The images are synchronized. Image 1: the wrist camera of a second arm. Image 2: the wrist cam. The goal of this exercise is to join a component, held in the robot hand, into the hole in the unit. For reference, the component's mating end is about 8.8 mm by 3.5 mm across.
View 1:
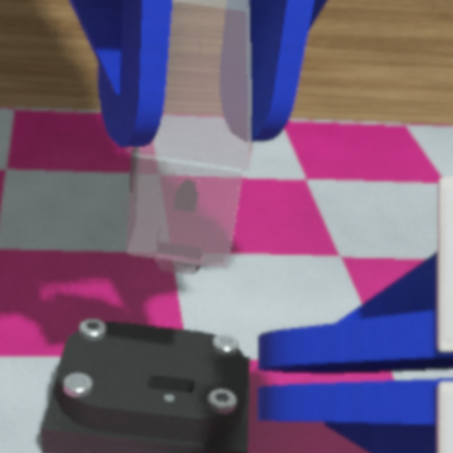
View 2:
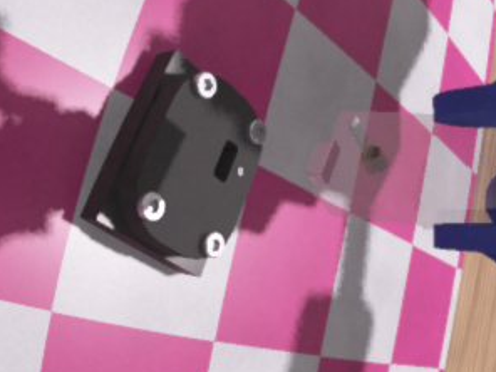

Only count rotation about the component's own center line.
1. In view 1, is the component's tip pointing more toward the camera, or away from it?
away

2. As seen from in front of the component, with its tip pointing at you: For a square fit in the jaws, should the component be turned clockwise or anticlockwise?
clockwise
